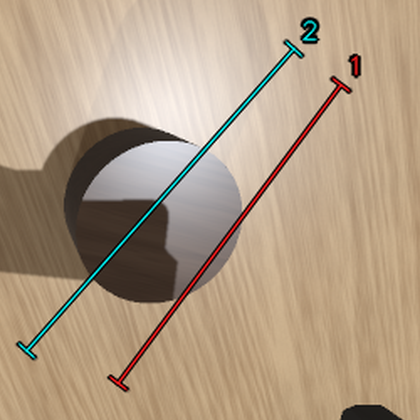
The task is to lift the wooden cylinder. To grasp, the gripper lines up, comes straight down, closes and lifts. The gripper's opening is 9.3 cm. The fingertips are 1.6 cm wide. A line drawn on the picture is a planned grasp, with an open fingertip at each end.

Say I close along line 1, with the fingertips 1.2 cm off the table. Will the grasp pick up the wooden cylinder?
No
